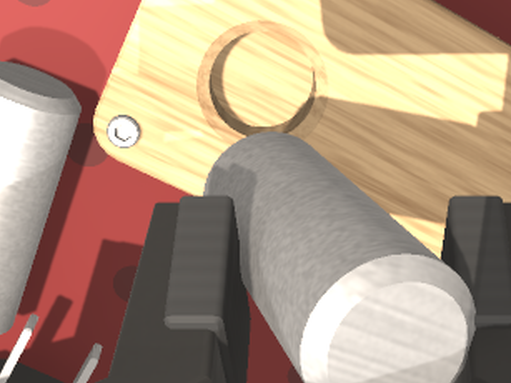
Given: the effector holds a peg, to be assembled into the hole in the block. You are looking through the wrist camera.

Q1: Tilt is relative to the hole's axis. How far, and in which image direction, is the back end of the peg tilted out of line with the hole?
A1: 14° to the right
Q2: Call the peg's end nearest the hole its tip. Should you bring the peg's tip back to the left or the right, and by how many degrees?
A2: The right, 14°
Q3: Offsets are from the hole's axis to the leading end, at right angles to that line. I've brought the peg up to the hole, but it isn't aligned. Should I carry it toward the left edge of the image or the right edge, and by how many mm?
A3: The right edge, 0.6 mm
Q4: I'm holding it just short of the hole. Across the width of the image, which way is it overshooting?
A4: To the left.
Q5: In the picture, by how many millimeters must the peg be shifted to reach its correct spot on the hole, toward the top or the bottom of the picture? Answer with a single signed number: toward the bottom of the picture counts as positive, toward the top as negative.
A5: -6.4 mm
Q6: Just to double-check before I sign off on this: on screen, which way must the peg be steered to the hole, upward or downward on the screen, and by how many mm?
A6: Upward, 6.4 mm
